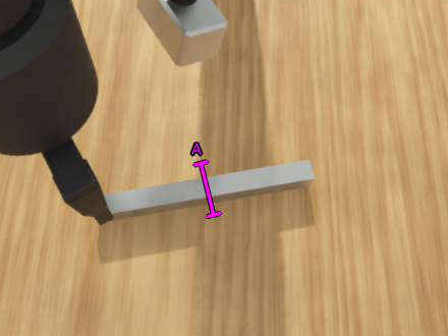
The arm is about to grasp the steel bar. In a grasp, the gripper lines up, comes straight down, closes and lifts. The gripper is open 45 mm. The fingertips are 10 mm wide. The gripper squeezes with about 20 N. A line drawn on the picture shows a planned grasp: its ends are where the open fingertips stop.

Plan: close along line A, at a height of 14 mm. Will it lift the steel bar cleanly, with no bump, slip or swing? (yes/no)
yes
